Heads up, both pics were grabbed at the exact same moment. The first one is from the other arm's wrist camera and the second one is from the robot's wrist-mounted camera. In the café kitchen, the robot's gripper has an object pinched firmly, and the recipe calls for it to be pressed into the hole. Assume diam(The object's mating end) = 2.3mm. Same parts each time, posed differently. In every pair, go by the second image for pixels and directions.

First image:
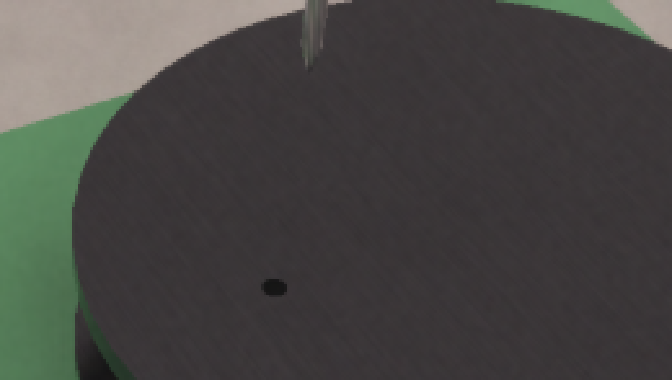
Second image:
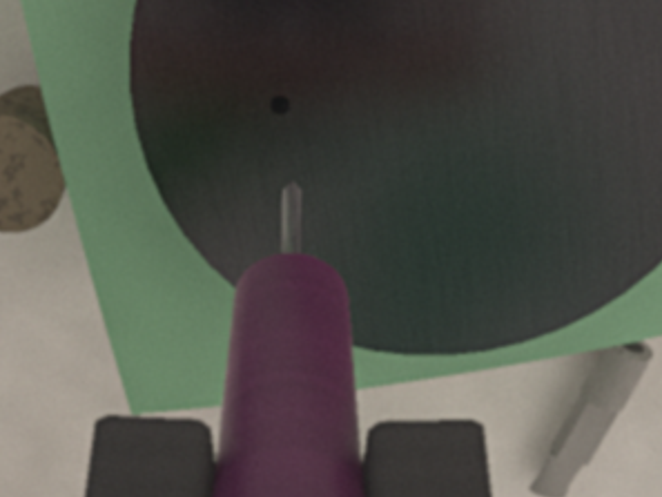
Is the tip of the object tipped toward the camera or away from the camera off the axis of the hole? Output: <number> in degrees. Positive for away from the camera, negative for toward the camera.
0
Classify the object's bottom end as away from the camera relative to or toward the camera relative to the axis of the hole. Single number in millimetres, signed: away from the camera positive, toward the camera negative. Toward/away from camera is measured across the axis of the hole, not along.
-1
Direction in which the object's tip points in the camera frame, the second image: [0.01, -0.28, 0.96]
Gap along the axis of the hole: 29 mm

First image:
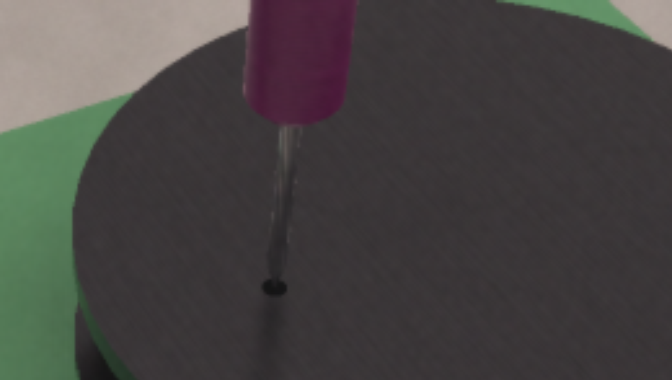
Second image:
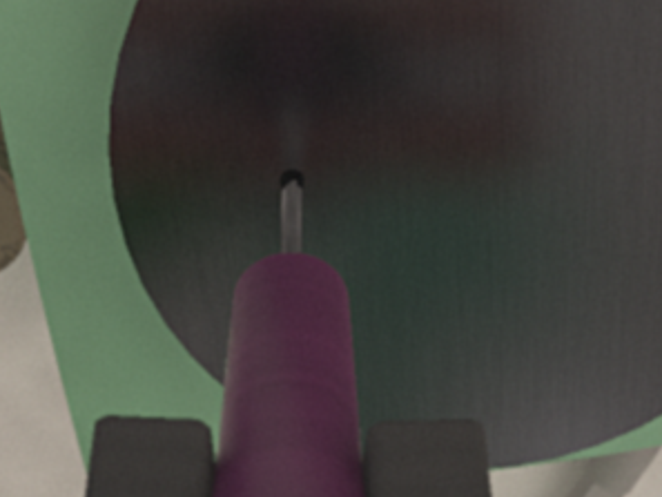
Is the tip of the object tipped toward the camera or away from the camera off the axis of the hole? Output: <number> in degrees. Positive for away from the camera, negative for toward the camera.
0
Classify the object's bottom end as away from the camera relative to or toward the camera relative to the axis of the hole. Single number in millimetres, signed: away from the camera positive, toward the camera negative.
0
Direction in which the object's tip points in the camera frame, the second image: [0.01, -0.28, 0.96]
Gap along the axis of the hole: 0 mm

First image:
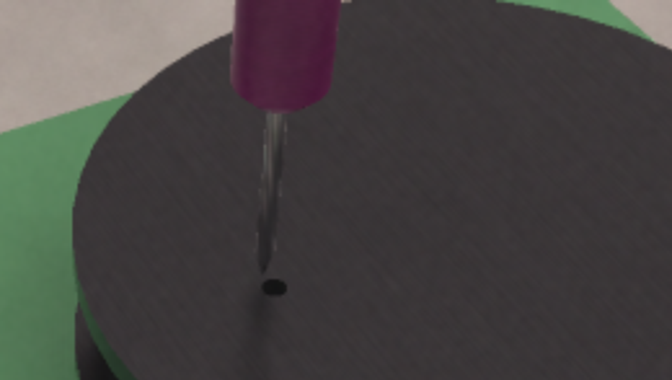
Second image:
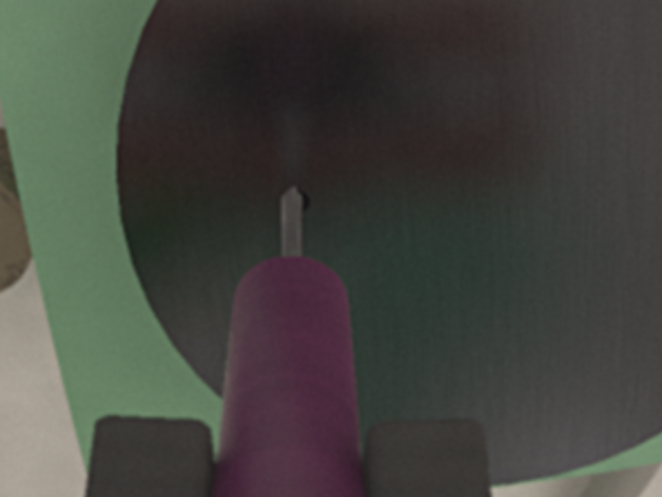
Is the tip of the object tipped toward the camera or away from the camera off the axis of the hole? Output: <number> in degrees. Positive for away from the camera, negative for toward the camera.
0
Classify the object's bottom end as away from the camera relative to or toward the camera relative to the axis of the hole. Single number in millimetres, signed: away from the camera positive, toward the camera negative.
-2
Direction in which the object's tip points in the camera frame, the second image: [0.01, -0.26, 0.97]
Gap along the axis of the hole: 1 mm
